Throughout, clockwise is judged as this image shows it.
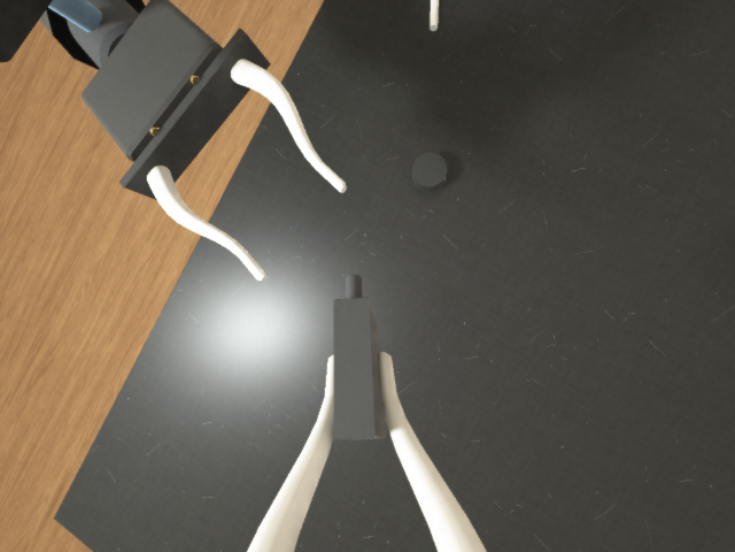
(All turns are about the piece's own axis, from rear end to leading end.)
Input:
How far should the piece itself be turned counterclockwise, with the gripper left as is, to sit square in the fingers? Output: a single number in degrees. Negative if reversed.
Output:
-7
